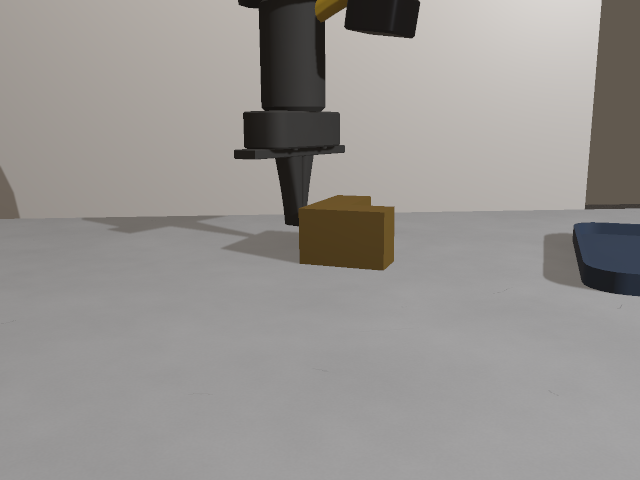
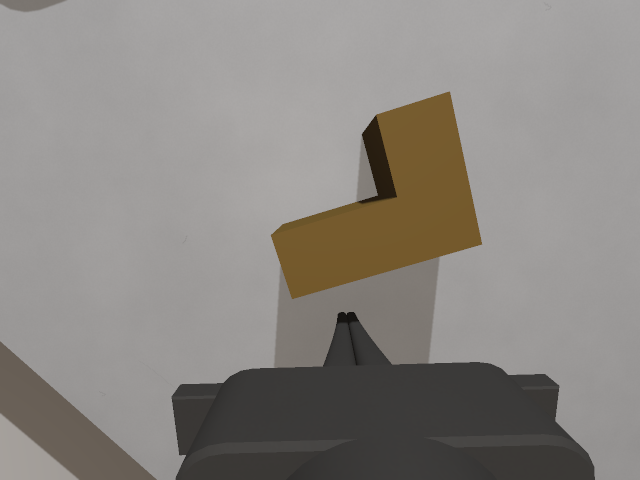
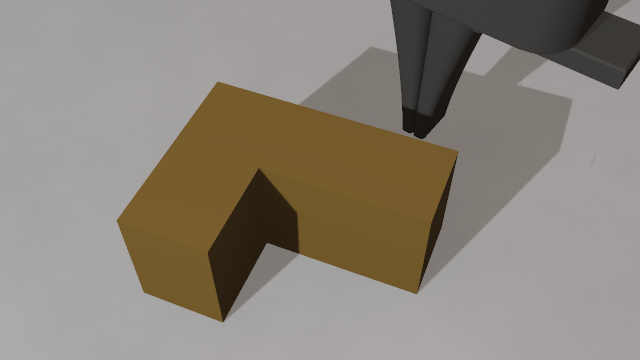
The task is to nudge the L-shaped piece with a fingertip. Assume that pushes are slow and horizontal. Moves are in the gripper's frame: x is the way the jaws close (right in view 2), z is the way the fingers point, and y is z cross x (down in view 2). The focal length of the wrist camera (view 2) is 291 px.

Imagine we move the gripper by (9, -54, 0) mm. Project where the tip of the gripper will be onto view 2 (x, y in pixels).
(365, 208)

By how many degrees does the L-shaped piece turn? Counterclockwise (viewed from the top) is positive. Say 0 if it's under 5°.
-22
